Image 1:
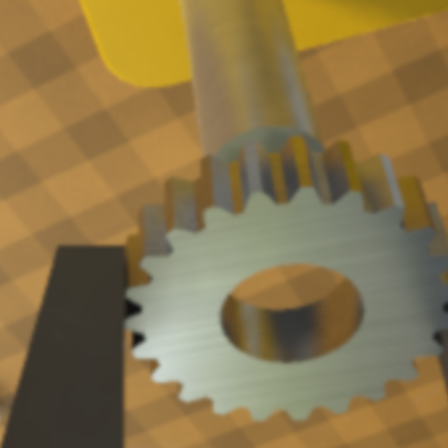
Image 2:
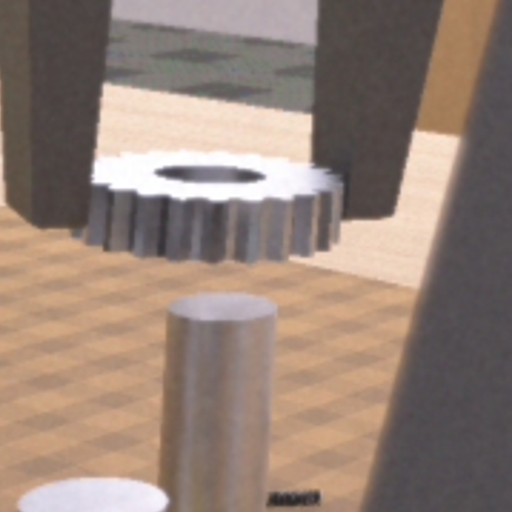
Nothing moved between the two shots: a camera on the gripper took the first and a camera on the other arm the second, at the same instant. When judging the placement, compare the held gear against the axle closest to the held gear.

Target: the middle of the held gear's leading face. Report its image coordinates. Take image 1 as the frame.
[283, 262]
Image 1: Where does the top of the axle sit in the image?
[268, 175]
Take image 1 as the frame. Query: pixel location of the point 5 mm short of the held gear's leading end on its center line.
[288, 296]
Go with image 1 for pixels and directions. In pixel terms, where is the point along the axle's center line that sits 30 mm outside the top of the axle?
[317, 397]
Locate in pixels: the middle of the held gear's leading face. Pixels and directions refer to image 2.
[205, 234]
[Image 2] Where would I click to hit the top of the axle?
[222, 306]
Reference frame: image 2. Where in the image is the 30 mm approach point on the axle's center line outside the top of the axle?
[235, 63]
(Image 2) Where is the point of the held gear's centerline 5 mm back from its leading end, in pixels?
[208, 194]
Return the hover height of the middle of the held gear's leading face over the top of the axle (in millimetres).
7.7
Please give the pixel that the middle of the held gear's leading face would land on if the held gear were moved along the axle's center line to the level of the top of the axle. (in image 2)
[201, 296]
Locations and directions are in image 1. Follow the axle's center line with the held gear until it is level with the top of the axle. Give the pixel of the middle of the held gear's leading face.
[273, 213]
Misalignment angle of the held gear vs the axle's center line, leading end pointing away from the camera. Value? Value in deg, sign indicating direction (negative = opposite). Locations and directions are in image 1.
0
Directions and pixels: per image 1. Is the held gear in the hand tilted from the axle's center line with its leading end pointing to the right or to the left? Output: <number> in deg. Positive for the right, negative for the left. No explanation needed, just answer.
2
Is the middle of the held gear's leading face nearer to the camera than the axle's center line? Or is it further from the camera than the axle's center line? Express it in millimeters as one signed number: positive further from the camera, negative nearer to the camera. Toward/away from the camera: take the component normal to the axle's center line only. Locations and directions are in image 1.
5.5
